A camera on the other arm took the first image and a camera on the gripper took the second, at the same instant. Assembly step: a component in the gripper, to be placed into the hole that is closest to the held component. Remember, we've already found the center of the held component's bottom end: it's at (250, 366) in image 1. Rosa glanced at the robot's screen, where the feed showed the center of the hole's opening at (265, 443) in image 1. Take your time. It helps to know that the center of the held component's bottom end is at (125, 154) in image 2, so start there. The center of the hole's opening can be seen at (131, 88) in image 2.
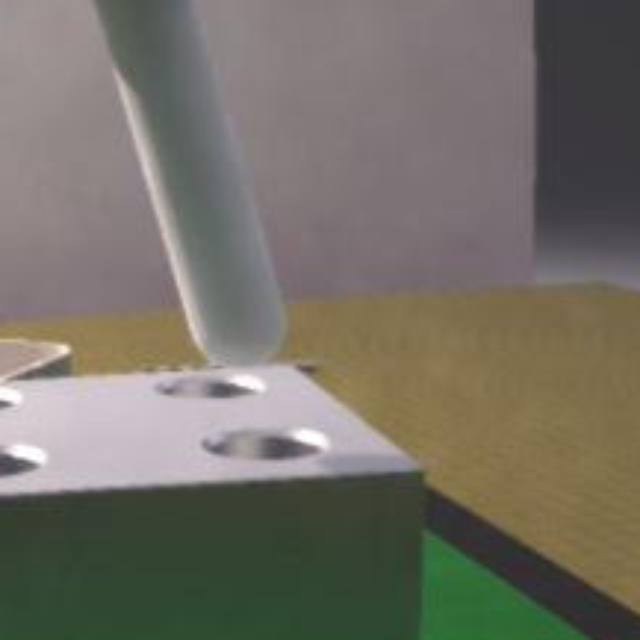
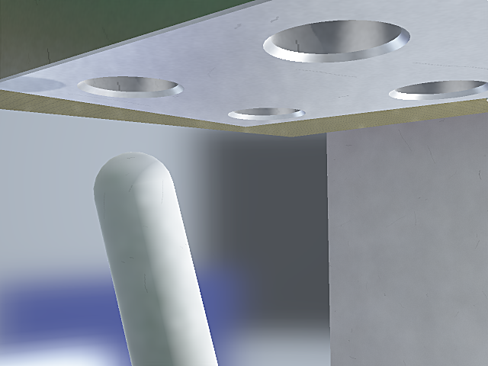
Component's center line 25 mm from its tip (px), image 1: (201, 195)
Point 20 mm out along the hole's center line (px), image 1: (264, 307)
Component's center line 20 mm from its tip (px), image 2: (152, 269)
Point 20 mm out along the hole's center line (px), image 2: (132, 199)
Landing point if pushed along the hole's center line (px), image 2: (125, 82)
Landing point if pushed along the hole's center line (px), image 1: (251, 451)
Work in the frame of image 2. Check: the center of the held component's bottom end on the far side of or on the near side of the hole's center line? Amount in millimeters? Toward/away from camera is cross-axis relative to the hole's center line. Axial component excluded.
4.8 mm to the near side
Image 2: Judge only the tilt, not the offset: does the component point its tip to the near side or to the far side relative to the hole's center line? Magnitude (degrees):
8° to the far side
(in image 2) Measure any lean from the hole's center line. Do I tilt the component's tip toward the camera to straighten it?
Yes.
